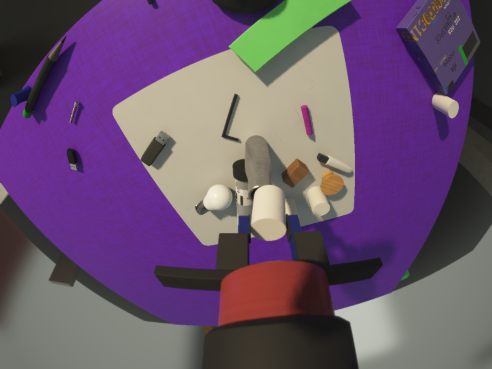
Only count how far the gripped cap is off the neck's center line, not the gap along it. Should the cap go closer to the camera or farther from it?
Farther
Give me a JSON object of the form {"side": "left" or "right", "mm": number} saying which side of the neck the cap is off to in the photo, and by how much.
{"side": "right", "mm": 6.8}
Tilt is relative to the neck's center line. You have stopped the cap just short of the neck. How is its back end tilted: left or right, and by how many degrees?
Left, 6°
